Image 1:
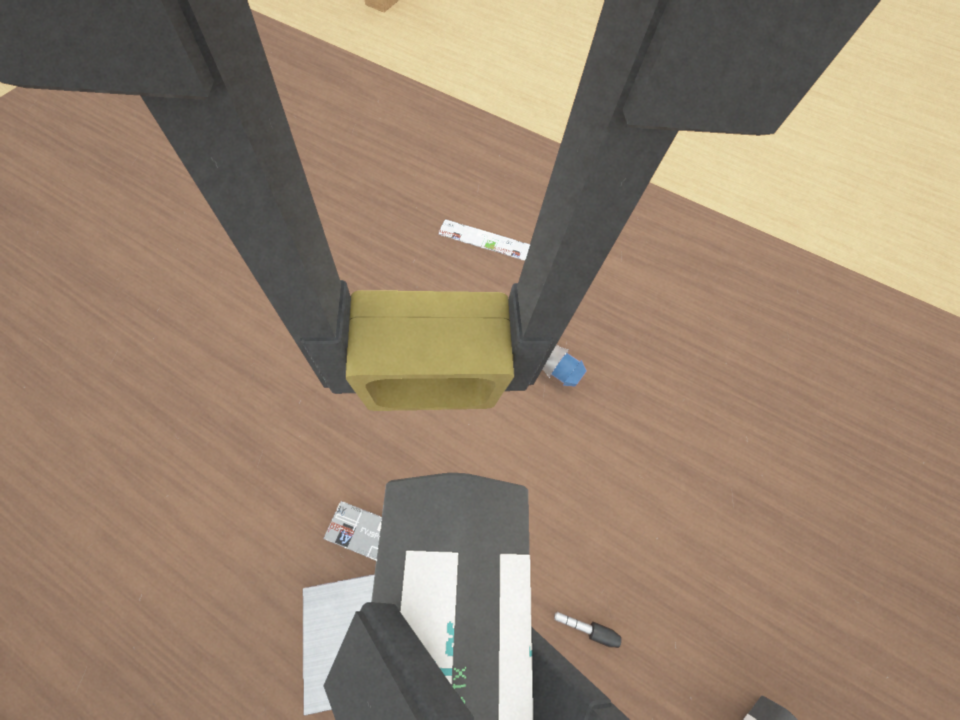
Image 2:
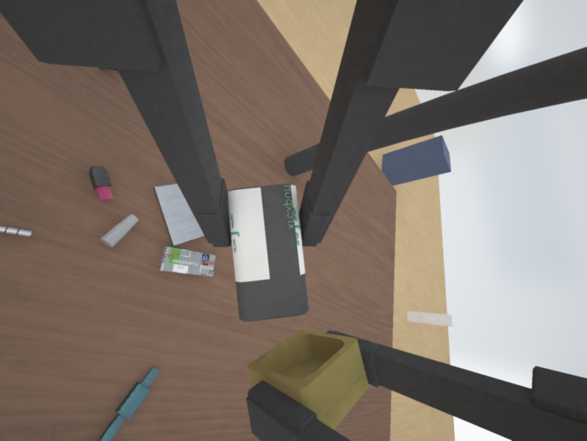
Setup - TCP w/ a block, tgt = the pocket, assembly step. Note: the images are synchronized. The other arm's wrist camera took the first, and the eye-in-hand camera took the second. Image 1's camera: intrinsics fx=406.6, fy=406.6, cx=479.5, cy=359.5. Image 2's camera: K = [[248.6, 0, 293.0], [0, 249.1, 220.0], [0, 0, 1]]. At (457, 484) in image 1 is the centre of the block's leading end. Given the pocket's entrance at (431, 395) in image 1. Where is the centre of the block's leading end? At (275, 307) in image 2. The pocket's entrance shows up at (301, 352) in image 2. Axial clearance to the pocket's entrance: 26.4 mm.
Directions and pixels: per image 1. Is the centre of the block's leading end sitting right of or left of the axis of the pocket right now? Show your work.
Leading end at (457, 484), pocket at (431, 395)
Gap along the axis ≈ 26.4 mm
Pushed straight in, it lands at (455, 397)
Its miss has a component of 23.6 px right
Scale that way ≈ 3.23 px/mm
Offset = 23.6 / 3.23 = 7.3 mm
=> right
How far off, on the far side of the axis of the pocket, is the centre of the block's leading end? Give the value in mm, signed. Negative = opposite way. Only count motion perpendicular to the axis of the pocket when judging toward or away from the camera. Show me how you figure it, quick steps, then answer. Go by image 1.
Image 1: leading end at (457, 484), pocket at (431, 395)
Image 2: leading end at (275, 307), pocket at (301, 352)
Let g be the gap along the axis, d the offset away from image 1's camera, and s the offset to the right in image 1
s ≈ 7.3 mm
In image 1 it looks 26.4 mm out along the axis: 0.97 g + 0.24 d - 0.01 s = 26.4
In image 2 it looks -7.8 mm across the axis (right is positive): -0.65 d - 0.76 s = -7.8
Solving: g = 26.4 mm, d = 3.5 mm
=> 3.5
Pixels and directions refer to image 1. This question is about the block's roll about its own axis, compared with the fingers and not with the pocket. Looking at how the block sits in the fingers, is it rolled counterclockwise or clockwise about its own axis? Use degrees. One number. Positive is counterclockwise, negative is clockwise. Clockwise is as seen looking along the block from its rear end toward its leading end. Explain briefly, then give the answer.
Across its leading end, its midline runs from (416, 476) to (492, 490)
Square in the fingers, that would run from (413, 477) to (495, 490)
So it's rolled about 4° clockwise
=> -4
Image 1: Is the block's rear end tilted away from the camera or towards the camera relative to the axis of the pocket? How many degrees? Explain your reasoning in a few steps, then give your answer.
Leading end at (457, 484)
30 mm back along its center line: (451, 602)
If it were straight, that would be at (460, 599)
The difference has a component of 2.9 px towards the camera
At about 0.89 px/mm, that's 2.9 / 0.89 = 3.3 mm
Its rear end leans asin(3.3 / 30) = 6° that way, so its leading end points away from the camera
=> towards, 6°
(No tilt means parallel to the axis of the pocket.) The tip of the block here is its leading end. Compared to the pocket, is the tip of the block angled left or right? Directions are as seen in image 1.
Right.
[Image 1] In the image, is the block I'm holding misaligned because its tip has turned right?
Yes
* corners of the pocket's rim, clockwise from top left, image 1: (360, 379), (500, 377), (484, 406), (378, 408)
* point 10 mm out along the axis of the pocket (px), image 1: (432, 427)
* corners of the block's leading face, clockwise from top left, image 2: (249, 302), (303, 296), (308, 314), (239, 322)
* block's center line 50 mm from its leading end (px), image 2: (265, 211)
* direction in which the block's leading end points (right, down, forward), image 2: [0.11, 0.99, -0.04]
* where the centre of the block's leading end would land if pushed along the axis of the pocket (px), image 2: (287, 358)
